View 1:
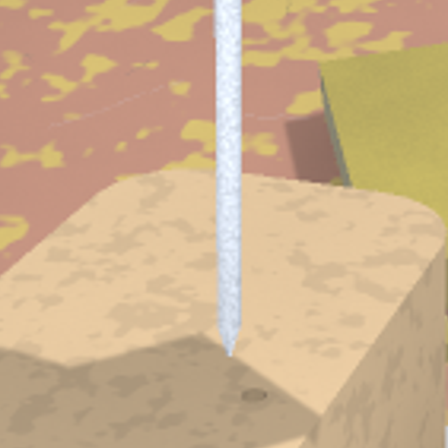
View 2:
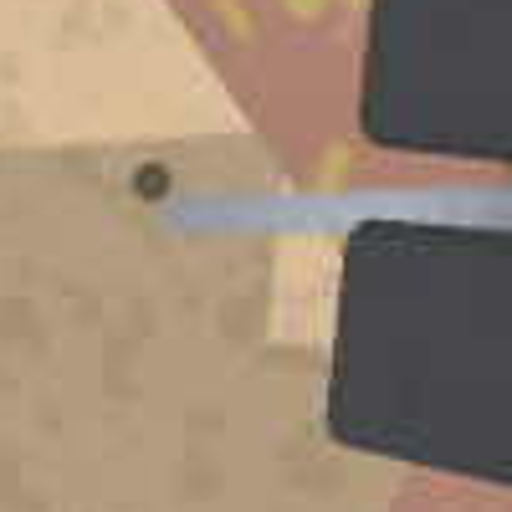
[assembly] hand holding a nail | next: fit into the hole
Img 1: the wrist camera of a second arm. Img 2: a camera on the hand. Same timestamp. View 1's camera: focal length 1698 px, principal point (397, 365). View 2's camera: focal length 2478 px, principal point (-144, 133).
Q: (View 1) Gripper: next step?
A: Tilt the nail's tail end 3° to the left, pivoting on its tip. Shift the nail 2.3 mm to the right. Then slide it straight in.

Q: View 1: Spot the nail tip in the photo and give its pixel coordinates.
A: (229, 356)

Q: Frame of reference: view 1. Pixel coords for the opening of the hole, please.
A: (253, 395)

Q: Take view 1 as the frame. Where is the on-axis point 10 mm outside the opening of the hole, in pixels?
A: (248, 313)

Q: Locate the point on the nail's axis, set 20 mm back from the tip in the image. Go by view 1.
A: (228, 180)

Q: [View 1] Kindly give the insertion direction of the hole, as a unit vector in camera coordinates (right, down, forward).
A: [0.01, 0.86, 0.51]

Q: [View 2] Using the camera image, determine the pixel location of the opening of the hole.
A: (151, 182)

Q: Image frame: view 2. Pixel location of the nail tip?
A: (161, 215)

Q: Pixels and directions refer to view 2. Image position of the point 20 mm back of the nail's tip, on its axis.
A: (274, 213)

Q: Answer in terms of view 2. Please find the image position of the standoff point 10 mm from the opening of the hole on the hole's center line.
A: (201, 189)

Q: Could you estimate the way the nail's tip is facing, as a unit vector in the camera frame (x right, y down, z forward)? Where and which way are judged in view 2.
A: [-0.22, 0.04, 0.97]

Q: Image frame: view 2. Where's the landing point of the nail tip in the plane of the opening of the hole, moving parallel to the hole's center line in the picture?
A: (137, 211)

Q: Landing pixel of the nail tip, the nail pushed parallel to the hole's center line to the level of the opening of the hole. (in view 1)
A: (232, 397)
